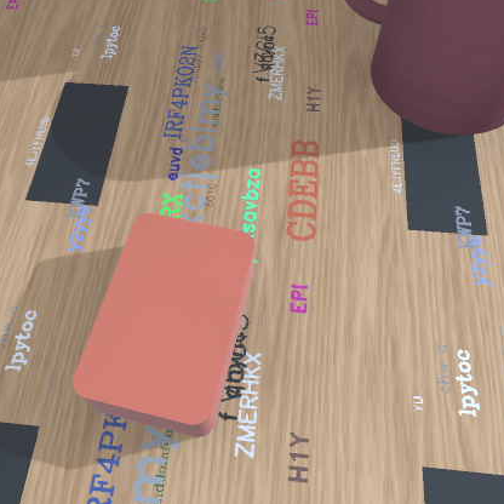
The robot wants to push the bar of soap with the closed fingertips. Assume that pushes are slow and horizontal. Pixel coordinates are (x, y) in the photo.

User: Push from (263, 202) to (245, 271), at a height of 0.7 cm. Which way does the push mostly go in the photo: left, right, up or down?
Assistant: down

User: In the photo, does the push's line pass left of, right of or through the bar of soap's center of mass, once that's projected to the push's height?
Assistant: Right of it

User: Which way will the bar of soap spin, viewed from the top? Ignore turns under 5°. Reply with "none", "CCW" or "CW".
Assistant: CW
